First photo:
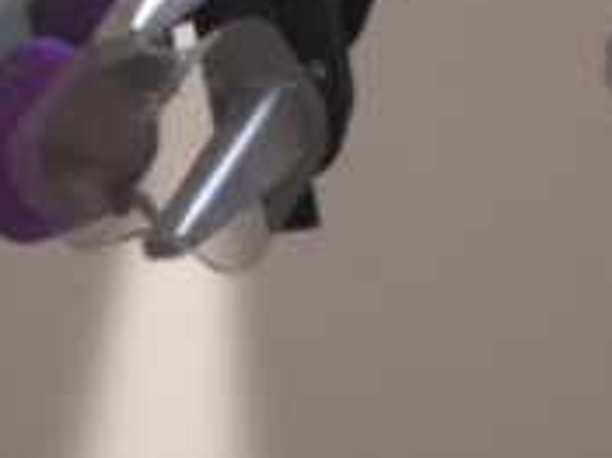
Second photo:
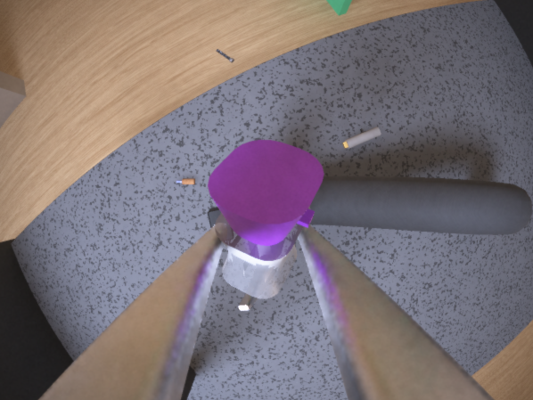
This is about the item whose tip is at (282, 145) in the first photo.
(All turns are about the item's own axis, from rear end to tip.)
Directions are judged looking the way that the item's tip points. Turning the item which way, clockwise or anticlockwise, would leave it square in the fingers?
anticlockwise

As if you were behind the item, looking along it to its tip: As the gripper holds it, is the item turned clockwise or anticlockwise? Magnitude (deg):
clockwise, 27°

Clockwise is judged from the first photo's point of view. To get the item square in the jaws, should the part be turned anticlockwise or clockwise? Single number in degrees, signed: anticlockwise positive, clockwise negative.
-27

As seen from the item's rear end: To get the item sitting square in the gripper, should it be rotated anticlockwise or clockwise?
anticlockwise
